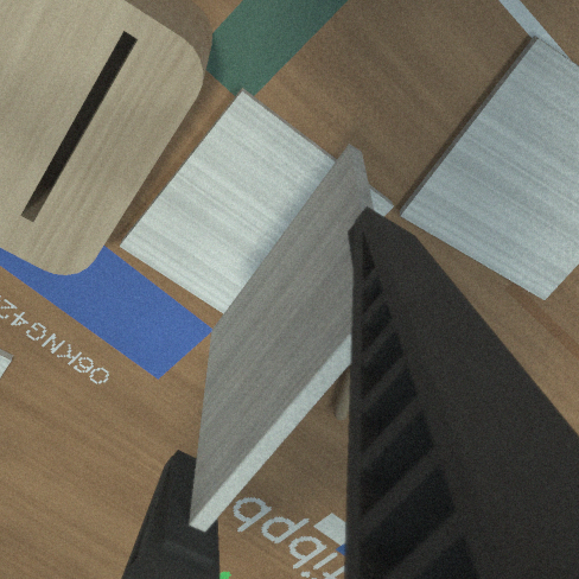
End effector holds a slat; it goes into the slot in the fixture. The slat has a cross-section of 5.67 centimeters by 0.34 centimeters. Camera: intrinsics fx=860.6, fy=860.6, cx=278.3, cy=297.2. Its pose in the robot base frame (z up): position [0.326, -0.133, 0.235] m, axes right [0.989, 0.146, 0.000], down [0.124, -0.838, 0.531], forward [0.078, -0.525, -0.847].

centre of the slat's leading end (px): (282,246)
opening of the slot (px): (75,132)
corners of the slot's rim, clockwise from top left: (123,30), (138,39), (33,222), (20,215)
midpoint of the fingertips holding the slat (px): (278,360)
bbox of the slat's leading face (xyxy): [211, 143, 361, 336]
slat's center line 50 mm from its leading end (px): (283,381)
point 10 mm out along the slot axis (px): (67,148)
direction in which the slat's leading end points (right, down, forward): [0.00, -0.53, 0.85]
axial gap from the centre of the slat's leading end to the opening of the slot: 29.9 mm
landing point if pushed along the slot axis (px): (281,190)
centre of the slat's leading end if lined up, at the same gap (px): (48,183)
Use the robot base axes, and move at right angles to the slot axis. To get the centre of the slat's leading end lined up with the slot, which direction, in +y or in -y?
+y
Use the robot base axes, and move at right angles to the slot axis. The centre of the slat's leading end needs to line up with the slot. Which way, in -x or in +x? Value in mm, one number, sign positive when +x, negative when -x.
-52.4
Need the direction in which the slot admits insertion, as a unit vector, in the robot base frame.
[0.00, 0.00, -1.00]
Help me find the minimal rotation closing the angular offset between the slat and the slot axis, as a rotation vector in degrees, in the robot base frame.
[0, 0, 0]
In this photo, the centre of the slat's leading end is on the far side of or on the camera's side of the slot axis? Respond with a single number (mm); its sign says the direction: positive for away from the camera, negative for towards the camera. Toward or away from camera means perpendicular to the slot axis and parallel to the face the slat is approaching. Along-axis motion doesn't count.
0.9
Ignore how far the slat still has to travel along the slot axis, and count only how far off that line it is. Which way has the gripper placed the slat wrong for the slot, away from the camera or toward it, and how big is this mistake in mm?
Away from the camera, 0.9 mm.
